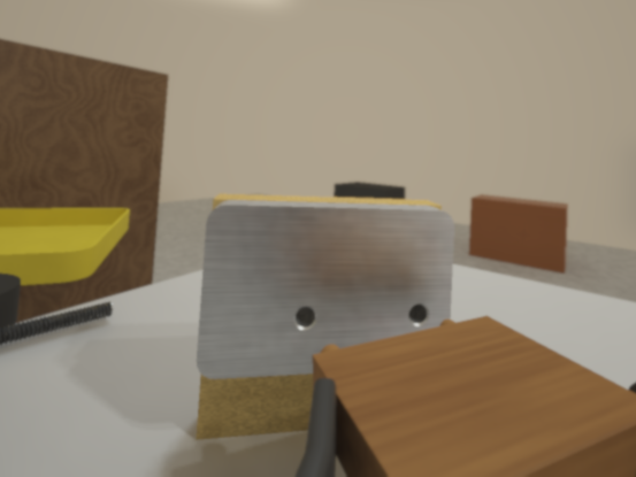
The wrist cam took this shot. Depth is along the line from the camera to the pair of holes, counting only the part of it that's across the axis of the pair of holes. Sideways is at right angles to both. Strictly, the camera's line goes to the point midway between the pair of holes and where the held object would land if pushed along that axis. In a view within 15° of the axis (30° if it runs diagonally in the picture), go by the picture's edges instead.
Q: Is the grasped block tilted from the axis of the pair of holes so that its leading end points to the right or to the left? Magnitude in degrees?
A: 11° left
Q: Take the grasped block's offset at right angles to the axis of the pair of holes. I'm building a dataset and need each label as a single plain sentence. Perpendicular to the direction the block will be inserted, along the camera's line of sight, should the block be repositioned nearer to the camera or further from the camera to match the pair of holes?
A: It should be repositioned nearer to the camera.
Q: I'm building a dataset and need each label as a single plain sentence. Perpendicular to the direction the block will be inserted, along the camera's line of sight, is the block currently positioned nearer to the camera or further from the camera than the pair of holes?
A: It is positioned further from the camera.
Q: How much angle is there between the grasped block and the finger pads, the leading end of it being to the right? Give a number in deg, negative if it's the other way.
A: -23
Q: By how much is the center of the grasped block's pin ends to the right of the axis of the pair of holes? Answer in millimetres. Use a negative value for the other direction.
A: 3.8
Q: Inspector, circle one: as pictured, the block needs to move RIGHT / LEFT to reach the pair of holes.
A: Left
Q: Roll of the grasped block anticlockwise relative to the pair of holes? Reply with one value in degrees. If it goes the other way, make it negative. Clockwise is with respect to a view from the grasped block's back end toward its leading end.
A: 3
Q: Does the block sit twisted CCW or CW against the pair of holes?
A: It sits twisted 3° CCW.
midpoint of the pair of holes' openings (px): (363, 316)
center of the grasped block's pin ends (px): (391, 340)
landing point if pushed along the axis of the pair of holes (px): (376, 315)
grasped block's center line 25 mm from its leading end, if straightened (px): (424, 397)
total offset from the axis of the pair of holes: 4.4 mm
